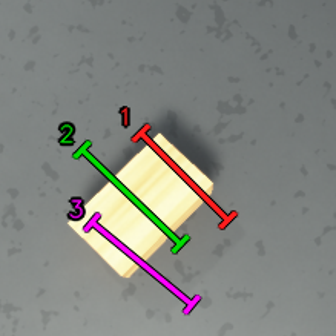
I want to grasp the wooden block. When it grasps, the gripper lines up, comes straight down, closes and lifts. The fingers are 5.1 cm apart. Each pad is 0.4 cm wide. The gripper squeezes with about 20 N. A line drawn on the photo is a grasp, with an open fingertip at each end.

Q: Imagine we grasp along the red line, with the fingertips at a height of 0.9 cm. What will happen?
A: It's held firmly, and lifts cleanly.
